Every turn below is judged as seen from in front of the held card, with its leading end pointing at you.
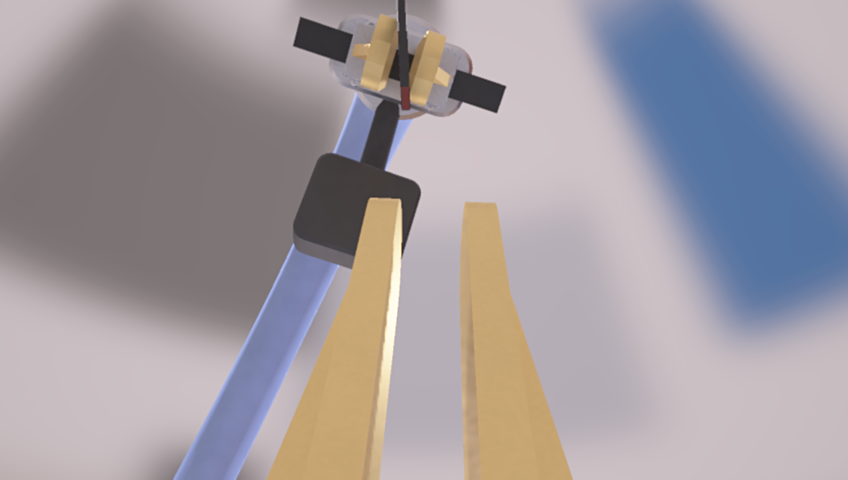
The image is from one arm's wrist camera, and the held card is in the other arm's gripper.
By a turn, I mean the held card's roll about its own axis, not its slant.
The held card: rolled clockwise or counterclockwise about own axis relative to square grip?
Counterclockwise
